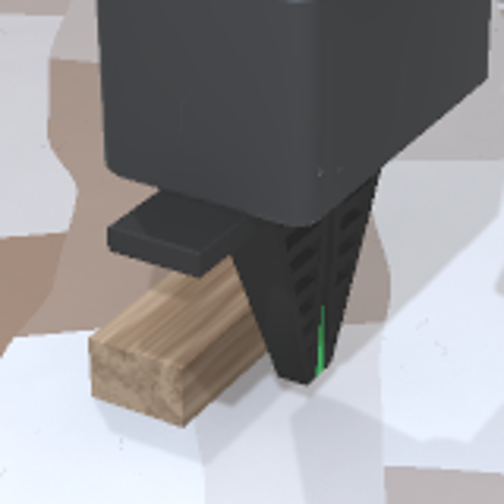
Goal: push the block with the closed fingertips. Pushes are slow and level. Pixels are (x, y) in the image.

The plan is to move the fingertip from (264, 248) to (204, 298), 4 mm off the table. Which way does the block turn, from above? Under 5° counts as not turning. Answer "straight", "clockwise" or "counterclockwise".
counterclockwise
